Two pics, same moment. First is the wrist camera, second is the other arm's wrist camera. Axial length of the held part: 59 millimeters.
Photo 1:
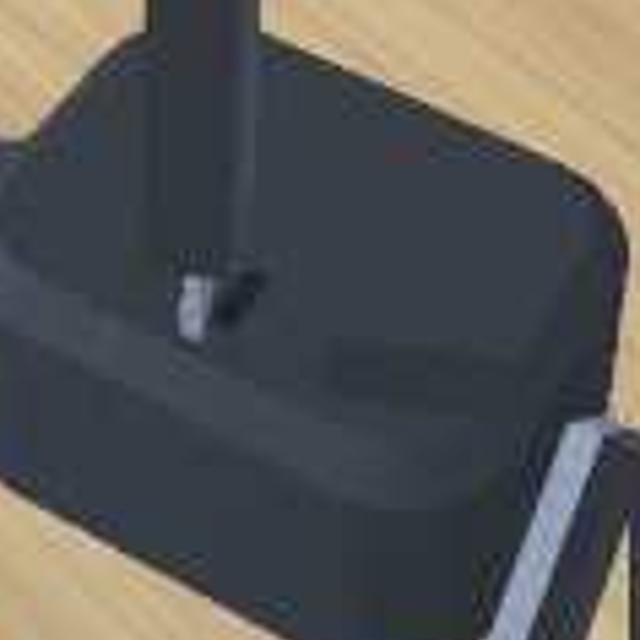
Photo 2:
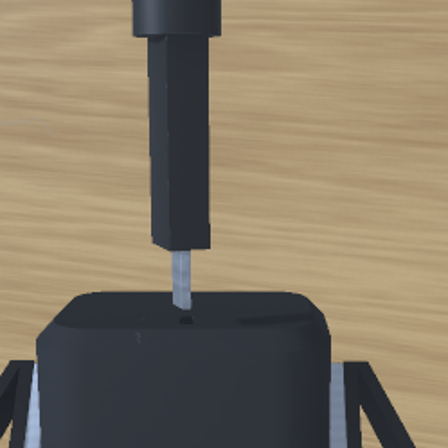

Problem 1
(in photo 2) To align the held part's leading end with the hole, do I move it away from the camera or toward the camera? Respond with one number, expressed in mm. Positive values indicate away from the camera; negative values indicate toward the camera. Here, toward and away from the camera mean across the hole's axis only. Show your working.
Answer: Photo 2: tip at [181, 305], hole at [186, 320]
Photo 1: tip at [197, 312], hole at [239, 299]
Let g be the gap along the axis, d the offset away from photo 2's camera, and s the offset to the right in photo 2
s ≈ -0.6 mm
In photo 2 it looks 1.6 mm out along the axis: 0.98 g + 0.22 d = 1.6
In photo 1 it looks -0.7 mm out along the axis: 0.65 g + 0.68 d - 0.33 s = -0.7
Solving: g = 2.5 mm, d = -3.7 mm
=> 3.7
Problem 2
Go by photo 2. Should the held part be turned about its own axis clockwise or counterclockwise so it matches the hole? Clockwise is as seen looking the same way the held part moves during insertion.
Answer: clockwise
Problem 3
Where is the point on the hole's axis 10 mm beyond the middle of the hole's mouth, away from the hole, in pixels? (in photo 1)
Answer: [243, 166]
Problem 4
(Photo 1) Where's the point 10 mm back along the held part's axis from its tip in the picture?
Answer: [200, 176]
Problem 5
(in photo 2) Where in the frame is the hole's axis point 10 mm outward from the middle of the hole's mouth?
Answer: [185, 232]
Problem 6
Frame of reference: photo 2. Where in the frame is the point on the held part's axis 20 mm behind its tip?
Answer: [178, 120]
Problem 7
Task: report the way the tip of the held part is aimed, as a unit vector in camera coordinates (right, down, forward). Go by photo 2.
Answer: [0.01, 0.97, 0.23]
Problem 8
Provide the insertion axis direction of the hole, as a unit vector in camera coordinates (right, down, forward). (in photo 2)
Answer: [0.01, 0.97, 0.23]
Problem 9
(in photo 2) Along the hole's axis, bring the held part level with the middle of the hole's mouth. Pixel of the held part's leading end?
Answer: [181, 327]
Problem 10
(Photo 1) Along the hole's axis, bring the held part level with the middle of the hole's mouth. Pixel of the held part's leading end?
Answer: [197, 344]
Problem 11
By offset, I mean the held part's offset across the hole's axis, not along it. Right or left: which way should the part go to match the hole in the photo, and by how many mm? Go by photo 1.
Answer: Right, 2.2 mm
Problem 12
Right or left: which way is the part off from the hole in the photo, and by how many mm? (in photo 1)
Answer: Left, 2.2 mm
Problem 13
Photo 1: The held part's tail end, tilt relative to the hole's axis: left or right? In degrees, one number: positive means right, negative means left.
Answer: 0
